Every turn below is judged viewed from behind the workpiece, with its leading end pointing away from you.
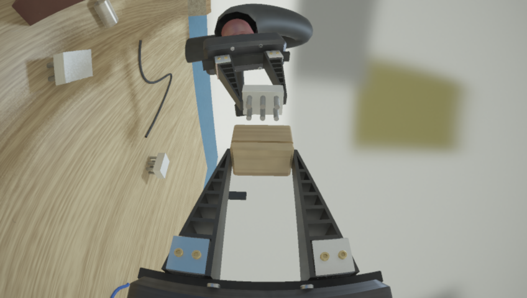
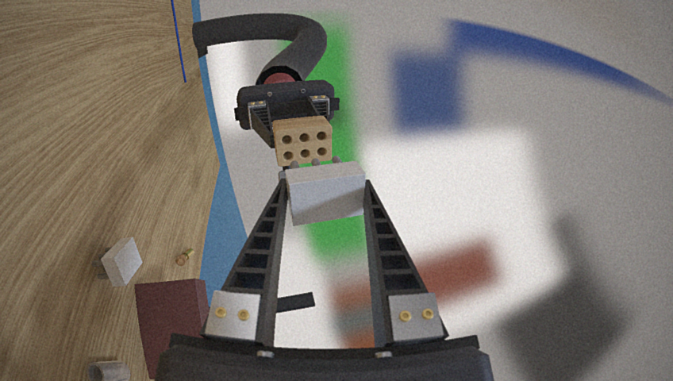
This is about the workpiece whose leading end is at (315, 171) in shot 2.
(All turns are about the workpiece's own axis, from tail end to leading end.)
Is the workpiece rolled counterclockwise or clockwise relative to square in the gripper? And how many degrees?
1 degree counterclockwise
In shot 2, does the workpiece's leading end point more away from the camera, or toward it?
Away
